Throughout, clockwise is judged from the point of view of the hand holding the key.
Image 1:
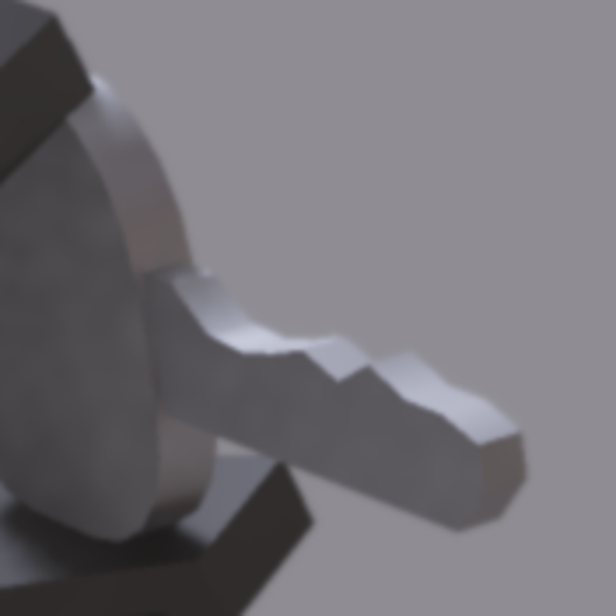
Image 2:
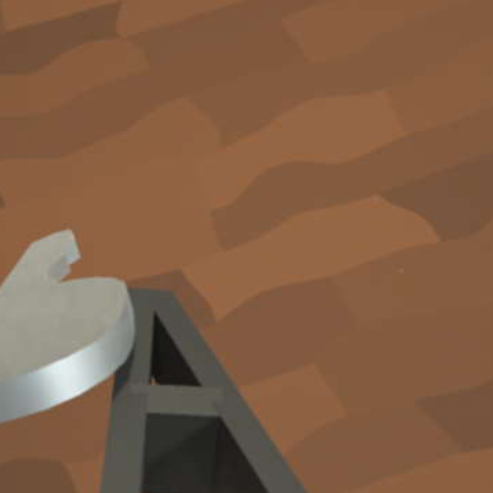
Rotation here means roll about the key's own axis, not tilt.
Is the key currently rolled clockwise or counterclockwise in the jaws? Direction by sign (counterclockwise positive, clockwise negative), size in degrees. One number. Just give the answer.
18.0
